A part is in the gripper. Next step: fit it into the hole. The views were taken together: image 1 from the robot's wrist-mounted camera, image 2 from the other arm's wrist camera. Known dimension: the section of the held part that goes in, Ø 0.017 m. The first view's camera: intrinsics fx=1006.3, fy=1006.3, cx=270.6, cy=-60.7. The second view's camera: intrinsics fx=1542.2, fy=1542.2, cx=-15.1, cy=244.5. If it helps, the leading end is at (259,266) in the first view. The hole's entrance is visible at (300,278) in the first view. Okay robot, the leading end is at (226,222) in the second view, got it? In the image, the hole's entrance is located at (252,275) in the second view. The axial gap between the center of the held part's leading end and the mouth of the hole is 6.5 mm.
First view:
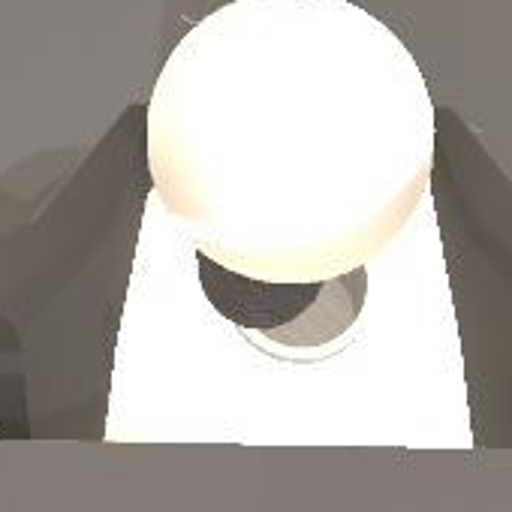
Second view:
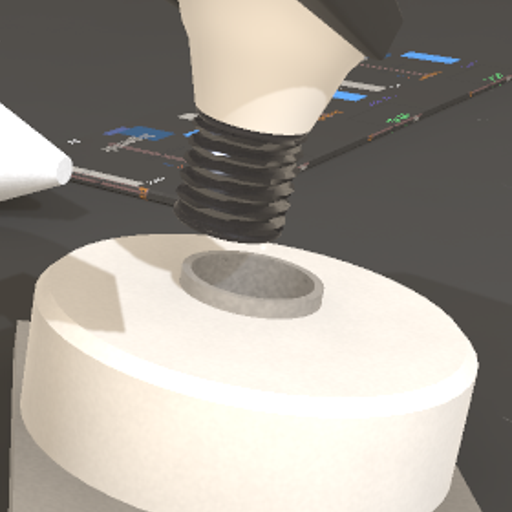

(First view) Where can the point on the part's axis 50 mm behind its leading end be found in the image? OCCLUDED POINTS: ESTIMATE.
(307,57)
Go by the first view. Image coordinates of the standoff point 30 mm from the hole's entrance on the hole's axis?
(314,183)
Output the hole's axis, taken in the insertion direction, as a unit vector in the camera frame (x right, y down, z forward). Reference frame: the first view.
[-0.03, 0.62, 0.78]
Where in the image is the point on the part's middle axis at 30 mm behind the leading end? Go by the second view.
(274,27)
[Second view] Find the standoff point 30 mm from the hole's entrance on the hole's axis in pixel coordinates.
(288,78)
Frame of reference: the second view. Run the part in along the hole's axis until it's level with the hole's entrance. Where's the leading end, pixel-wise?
(219,263)
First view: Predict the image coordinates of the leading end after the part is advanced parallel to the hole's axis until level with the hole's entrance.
(258,283)
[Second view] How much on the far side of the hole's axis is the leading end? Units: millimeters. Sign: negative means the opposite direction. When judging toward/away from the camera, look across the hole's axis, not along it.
3
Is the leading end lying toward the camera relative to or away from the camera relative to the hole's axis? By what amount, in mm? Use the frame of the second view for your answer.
away, 3 mm
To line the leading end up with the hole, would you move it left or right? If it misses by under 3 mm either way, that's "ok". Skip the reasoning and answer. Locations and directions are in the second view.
right
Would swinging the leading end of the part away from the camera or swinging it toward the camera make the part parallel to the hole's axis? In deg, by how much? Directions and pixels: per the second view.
toward, 1.3°
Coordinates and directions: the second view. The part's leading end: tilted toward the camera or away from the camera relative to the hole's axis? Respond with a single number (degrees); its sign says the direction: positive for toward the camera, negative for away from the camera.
-1.3
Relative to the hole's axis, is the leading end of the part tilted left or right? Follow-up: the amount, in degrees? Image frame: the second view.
left, 3.8°
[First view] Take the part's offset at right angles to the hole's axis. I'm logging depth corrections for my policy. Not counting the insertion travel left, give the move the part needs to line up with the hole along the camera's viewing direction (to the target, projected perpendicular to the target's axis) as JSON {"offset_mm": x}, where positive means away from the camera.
{"offset_mm": 1}
